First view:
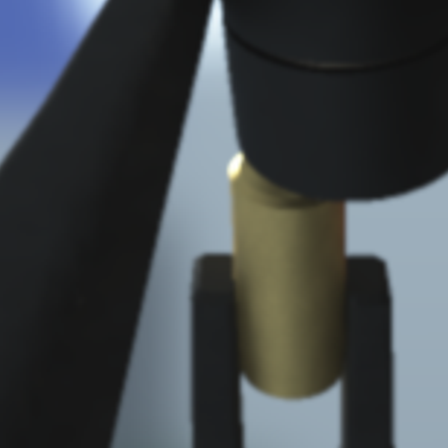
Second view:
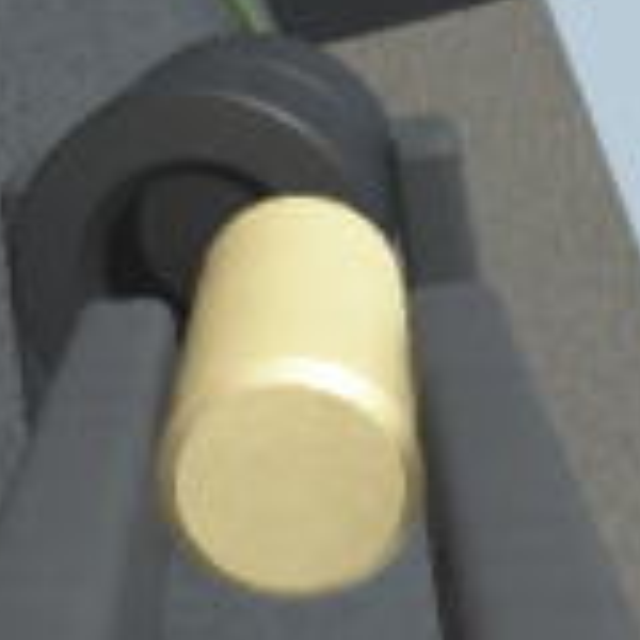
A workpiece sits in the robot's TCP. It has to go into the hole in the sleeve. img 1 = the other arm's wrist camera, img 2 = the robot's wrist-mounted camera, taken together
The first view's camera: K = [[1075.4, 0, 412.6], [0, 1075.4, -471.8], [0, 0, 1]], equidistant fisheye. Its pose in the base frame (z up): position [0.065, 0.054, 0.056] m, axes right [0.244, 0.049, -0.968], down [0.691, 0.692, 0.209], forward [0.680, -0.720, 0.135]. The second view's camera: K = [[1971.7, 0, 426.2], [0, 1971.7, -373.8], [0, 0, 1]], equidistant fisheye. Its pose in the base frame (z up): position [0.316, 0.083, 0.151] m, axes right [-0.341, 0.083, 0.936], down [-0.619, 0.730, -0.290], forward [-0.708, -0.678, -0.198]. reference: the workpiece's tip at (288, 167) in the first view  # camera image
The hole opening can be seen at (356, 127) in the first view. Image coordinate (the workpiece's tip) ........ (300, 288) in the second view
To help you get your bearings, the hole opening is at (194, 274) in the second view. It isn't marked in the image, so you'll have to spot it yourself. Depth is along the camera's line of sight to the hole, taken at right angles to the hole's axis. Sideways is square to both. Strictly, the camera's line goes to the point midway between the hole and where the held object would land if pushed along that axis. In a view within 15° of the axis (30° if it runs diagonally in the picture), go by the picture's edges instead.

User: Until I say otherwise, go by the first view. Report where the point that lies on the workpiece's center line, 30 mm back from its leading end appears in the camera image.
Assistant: (291, 328)

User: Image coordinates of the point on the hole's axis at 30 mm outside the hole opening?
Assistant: (368, 290)

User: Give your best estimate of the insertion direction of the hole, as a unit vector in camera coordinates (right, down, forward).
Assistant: [-0.03, -0.99, -0.11]

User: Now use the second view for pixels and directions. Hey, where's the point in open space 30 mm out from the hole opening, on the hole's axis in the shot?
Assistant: (123, 385)

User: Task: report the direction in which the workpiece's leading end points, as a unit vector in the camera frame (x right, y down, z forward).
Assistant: [-0.05, 0.05, 1.00]

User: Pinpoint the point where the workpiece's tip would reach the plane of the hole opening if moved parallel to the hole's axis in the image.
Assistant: (307, 270)

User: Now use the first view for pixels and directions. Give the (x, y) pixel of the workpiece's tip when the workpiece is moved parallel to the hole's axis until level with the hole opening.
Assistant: (284, 131)

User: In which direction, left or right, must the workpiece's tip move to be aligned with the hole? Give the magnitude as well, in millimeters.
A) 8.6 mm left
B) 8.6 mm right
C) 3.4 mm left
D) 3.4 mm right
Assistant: B

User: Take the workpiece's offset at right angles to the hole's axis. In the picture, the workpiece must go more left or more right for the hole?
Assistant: More right

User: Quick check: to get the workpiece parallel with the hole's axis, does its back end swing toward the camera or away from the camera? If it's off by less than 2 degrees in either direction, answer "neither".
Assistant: Away

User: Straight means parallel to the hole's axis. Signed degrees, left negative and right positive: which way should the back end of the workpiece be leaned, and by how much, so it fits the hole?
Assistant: +4.3°

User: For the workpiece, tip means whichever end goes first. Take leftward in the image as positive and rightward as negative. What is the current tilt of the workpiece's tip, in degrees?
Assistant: -4.3°

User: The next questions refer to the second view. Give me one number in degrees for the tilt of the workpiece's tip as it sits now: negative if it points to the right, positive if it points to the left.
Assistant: +5.0°

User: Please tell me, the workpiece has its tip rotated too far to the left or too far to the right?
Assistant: Too far to the left.
